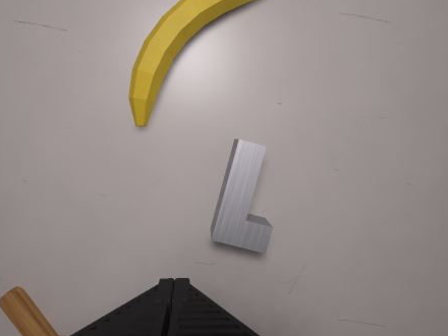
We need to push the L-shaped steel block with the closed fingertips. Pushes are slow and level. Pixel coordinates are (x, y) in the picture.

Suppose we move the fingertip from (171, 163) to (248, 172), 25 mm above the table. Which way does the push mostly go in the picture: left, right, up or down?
right

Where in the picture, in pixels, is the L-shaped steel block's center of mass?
(239, 199)

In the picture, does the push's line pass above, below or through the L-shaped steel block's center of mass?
Above it

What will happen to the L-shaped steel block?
It slides, and turns clockwise by about 35° (seen from above).
